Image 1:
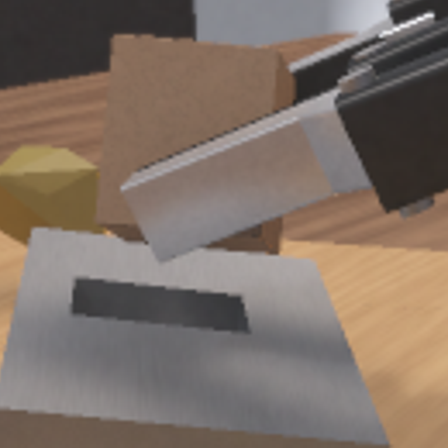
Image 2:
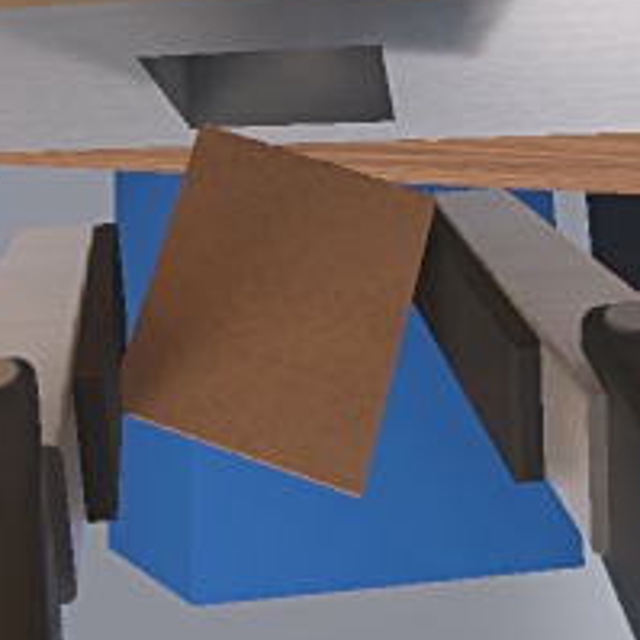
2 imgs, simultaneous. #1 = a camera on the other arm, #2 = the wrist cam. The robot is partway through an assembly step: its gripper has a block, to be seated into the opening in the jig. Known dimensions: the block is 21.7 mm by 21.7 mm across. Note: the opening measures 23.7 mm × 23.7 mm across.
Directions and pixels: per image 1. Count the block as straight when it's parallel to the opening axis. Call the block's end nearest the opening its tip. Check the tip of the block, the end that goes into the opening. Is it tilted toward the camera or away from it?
Toward the camera
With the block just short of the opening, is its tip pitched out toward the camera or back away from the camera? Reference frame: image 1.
Out toward the camera
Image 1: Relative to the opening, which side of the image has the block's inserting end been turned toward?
Right
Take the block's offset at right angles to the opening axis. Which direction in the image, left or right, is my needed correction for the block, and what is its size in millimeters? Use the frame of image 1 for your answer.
Left, 3.0 mm
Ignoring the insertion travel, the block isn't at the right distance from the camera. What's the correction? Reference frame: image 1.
Move it farther from the camera.
